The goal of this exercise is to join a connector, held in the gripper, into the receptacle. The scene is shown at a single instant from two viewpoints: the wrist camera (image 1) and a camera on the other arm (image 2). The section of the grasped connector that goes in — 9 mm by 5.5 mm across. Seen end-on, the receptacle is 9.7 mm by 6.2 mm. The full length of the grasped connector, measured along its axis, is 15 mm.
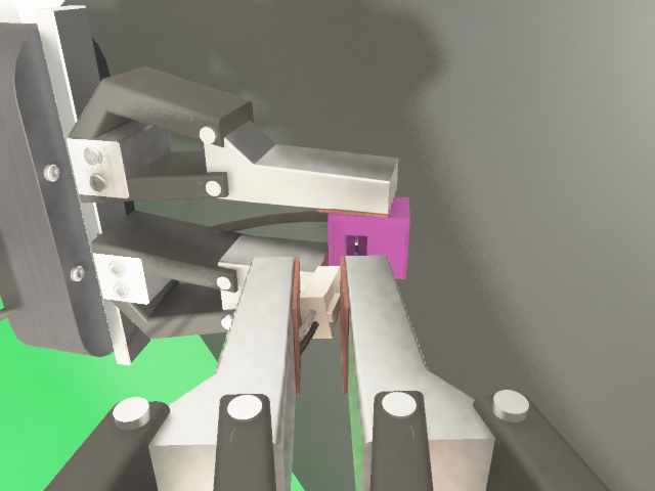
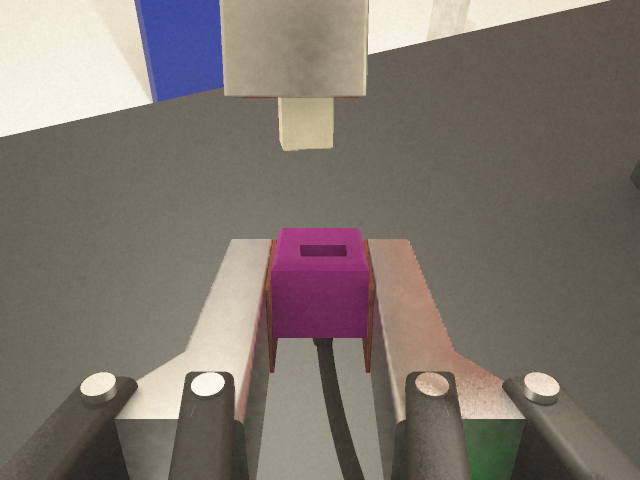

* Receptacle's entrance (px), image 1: [355, 251]
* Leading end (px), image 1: [332, 282]
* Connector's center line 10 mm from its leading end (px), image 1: [321, 304]
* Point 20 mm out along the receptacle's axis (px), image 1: [350, 288]
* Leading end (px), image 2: [305, 145]
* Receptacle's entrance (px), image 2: [323, 250]
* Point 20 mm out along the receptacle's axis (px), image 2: [323, 154]
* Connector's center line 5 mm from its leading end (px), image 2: [305, 118]
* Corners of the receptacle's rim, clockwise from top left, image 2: [300, 244], [345, 244], [347, 256], [299, 256]
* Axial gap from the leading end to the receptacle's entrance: 22.6 mm
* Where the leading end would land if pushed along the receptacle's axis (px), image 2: [307, 258]
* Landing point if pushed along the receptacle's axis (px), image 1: [340, 240]

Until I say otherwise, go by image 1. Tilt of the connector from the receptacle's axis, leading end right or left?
Right

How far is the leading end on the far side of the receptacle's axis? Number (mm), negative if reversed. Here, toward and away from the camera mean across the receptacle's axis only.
-2.6

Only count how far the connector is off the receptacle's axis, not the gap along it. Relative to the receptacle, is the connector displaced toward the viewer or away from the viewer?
Toward the viewer

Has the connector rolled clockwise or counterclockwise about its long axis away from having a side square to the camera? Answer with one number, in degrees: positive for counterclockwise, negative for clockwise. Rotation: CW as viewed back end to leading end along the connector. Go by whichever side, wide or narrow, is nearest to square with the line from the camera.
33

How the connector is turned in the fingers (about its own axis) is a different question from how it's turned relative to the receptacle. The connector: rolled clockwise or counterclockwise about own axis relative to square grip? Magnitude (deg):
10° counterclockwise

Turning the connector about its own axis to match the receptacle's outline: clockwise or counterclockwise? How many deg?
10° clockwise

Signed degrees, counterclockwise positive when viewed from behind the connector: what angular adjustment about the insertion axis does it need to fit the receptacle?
-10
